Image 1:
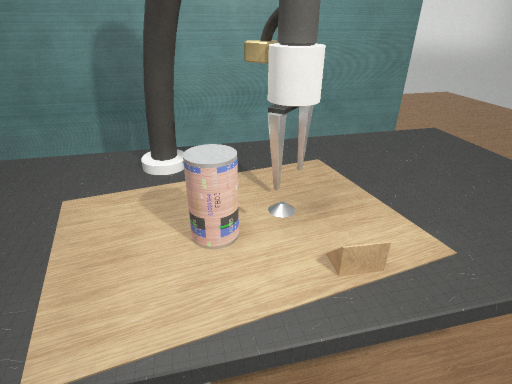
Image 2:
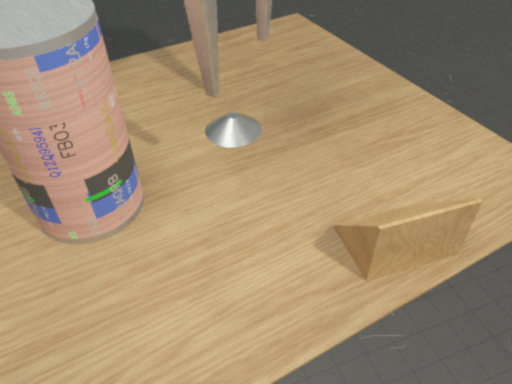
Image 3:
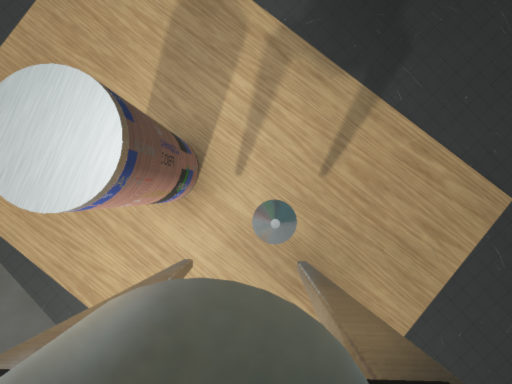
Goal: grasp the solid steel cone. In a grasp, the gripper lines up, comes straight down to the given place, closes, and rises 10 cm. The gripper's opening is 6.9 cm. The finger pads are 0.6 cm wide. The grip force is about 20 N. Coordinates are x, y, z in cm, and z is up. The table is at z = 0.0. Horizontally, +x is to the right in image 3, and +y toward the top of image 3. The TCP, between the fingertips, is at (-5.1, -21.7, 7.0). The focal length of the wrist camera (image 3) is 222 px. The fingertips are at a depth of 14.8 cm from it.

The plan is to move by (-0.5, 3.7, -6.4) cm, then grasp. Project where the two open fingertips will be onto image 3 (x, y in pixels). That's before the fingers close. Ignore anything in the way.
(207, 203) and (280, 204)

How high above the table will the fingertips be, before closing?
0.6 cm

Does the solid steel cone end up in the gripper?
No

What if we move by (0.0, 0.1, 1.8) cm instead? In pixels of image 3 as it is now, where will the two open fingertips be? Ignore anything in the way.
(183, 271) and (301, 273)

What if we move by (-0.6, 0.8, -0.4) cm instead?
(185, 249) and (286, 250)

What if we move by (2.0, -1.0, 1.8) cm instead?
(217, 289) and (336, 292)

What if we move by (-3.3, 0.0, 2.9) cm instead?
(115, 279) and (243, 282)

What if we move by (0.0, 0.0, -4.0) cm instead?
(207, 248) and (289, 249)

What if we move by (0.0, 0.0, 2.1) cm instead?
(181, 274) and (303, 277)

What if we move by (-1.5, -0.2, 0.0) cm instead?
(170, 266) and (274, 268)

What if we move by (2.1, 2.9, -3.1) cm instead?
(230, 215) and (316, 216)
